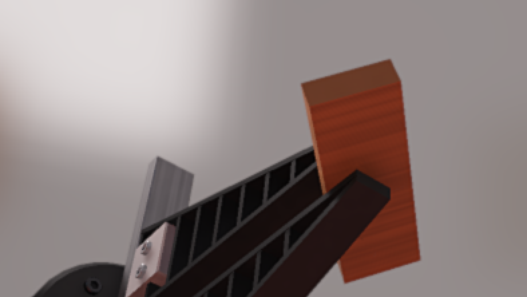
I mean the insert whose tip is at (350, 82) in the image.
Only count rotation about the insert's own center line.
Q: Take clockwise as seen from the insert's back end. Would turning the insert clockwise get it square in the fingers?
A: no
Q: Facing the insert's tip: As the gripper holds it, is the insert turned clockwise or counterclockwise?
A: counterclockwise
